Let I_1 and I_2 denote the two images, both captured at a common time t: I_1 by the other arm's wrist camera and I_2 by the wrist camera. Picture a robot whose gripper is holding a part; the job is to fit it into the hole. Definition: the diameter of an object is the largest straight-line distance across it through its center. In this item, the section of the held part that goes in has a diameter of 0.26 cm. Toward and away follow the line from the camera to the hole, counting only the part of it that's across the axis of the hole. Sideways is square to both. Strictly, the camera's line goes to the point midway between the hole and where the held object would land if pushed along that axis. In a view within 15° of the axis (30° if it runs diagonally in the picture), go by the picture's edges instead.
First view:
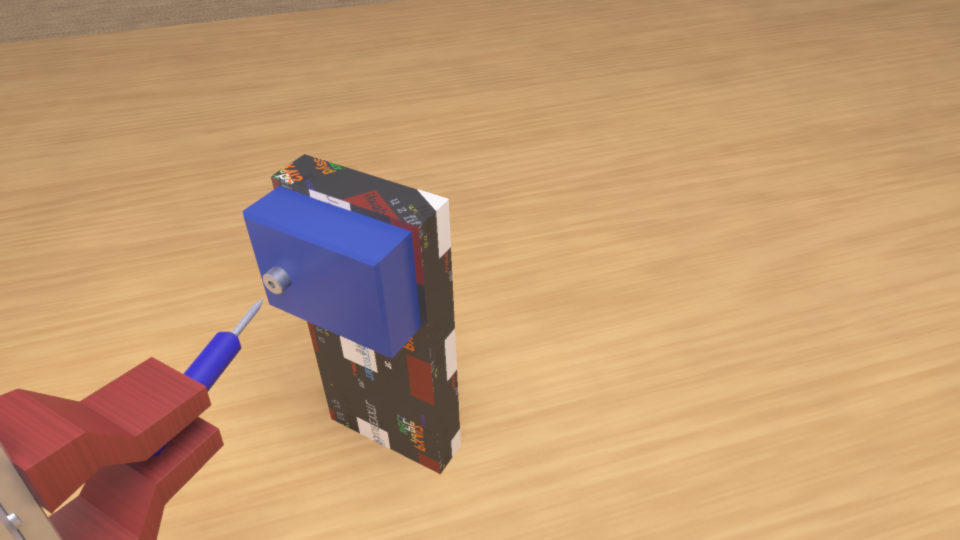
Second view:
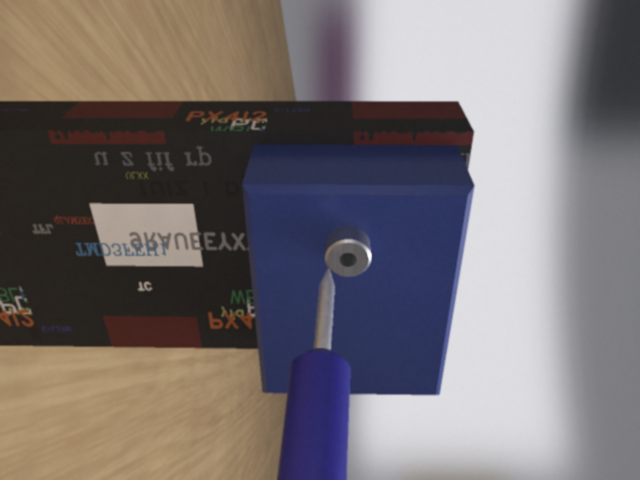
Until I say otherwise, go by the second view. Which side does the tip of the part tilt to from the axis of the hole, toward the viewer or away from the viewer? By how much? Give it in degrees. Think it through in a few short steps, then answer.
If it were straight, the part would be seen about 37° from end-on
It's seen about 48° from end-on
Its tail end leans 48 - 37 = 11° away from the viewer, so its tip points toward the viewer
Final answer: 11° toward
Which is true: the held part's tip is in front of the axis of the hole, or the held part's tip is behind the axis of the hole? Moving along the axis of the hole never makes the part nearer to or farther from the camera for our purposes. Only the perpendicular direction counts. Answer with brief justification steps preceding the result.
The second view: tip at (328, 268), hole at (348, 259)
The first view: tip at (262, 298), hole at (271, 284)
Let g be the gap along the axis, d the offset away from the second view's camera, and s the offset to the right in the second view
s ≈ -3.4 mm
In the second view it looks 1.5 mm out along the axis: 0.59 g + 0.81 d + 0.02 s = 1.5
In the first view it looks 5.0 mm out along the axis: 0.88 g - 0.34 d - 0.33 s = 5.0
Solving: g = 4.0 mm, d = -1.0 mm
Final answer: in front
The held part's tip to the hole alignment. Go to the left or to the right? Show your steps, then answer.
Tip at (328, 268), hole at (348, 259)
Gap along the axis ≈ 4.0 mm
Pushed straight in, it lands at (328, 255)
Its miss has a component of 19.4 px to the left
Scale that way ≈ 5.68 px/mm
Offset = 19.4 / 5.68 = 3.4 mm
Final answer: right
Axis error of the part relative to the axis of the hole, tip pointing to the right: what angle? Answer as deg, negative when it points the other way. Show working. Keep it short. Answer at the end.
Tip at (328, 268)
30 mm back along its center line: (314, 439)
If it were straight, that would be at (325, 413)
The difference has a component of 11.6 px to the left
At about 7.8 px/mm, that's 11.6 / 7.8 = 1.5 mm
Its tail end leans asin(1.5 / 30) = 3° that way, so its tip points to the right
Final answer: 3
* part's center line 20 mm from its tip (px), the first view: (227, 343)
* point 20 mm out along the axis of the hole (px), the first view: (225, 322)
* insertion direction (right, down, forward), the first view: [0.50, -0.56, 0.66]
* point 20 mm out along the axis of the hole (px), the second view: (350, 340)
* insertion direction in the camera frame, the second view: [0.03, -0.56, 0.83]
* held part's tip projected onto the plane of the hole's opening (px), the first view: (271, 291)
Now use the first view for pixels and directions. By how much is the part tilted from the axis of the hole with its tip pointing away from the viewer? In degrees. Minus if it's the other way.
6
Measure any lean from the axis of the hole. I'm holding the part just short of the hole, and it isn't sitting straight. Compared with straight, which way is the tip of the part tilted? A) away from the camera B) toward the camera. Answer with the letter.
A
